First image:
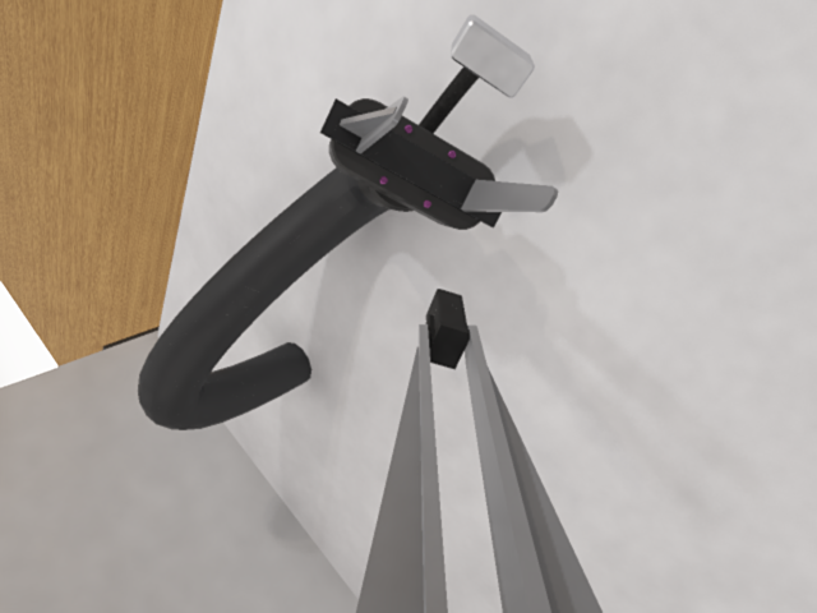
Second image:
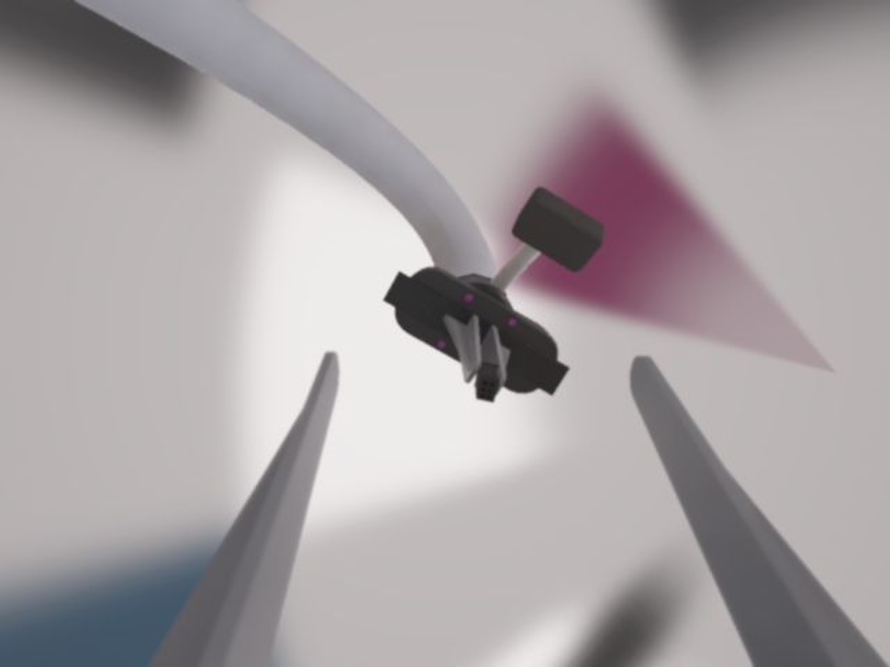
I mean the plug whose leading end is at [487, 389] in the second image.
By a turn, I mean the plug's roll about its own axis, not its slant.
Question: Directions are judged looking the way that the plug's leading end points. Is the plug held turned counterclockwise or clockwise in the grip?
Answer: clockwise
